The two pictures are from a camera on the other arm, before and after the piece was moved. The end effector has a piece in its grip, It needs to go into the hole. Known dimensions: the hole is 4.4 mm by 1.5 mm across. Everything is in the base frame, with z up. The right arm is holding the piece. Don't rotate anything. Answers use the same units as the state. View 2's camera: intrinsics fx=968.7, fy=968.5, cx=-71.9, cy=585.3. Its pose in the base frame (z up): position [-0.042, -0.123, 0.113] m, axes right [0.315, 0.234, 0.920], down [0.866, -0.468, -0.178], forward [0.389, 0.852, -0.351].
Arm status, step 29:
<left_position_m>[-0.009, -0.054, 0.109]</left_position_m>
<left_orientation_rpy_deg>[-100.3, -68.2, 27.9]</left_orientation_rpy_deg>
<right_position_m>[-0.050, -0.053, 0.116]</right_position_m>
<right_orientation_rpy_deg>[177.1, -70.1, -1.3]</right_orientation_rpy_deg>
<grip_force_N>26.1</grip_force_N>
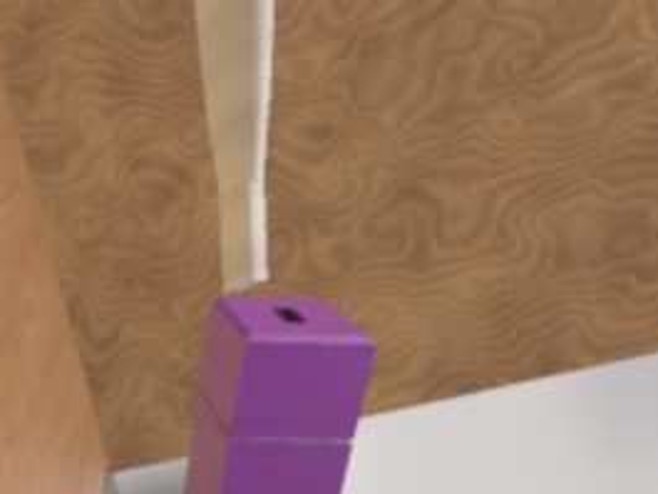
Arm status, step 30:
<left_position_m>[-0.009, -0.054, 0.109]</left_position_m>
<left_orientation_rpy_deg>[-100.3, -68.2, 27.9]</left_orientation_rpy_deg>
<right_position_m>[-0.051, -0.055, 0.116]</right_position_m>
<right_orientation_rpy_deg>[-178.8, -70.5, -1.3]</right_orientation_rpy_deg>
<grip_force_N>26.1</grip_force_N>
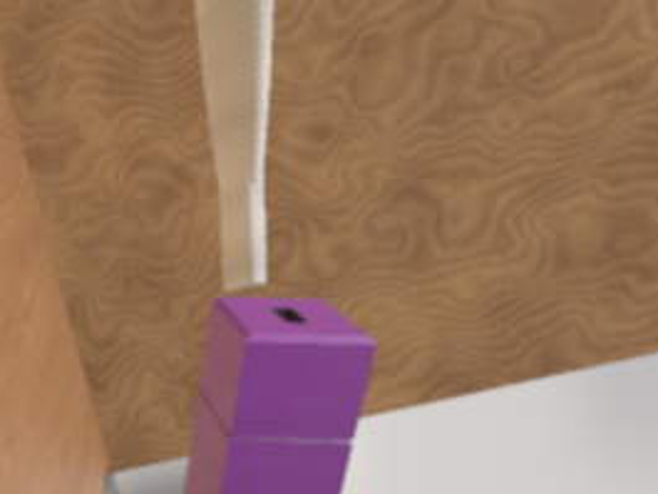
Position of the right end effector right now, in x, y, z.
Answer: [-0.051, -0.055, 0.116]
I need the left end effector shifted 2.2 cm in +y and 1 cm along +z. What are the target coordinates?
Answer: [-0.009, -0.032, 0.119]
